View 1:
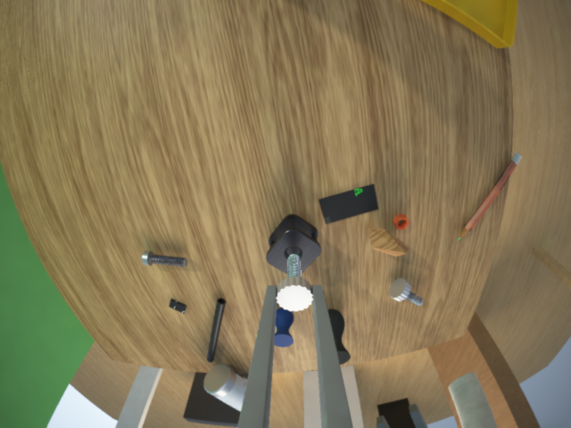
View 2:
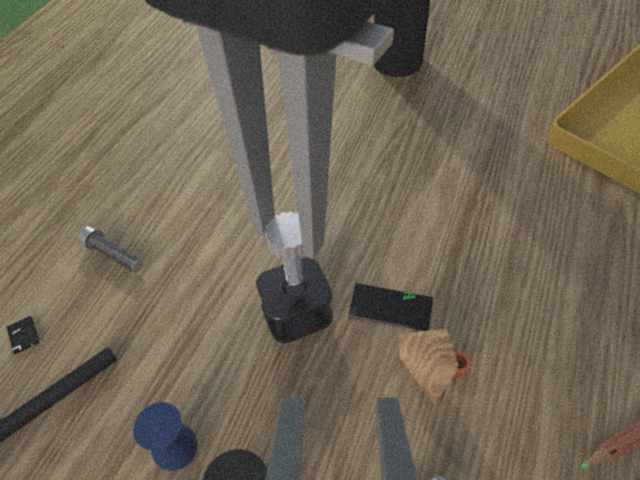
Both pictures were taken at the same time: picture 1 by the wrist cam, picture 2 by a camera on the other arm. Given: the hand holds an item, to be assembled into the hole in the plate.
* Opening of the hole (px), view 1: (293, 253)
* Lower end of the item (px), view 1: (294, 258)
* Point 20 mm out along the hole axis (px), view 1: (293, 268)
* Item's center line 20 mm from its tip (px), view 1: (294, 274)
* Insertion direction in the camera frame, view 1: [0.02, -0.42, 0.91]
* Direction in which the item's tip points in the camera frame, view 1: [0.02, -0.42, 0.91]
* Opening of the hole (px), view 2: (294, 285)
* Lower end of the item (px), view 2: (294, 278)
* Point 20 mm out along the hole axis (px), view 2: (291, 266)
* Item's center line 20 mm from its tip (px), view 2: (292, 258)
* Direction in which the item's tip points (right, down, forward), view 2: [0.04, 0.61, 0.79]
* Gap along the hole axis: 7.7 mm
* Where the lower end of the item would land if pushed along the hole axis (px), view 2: (295, 285)
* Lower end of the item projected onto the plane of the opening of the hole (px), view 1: (294, 253)
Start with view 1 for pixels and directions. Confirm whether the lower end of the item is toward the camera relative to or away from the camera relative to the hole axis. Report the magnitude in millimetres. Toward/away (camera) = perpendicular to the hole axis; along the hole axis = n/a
Toward, 0.2 mm
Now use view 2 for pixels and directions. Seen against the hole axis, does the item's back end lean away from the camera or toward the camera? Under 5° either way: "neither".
neither
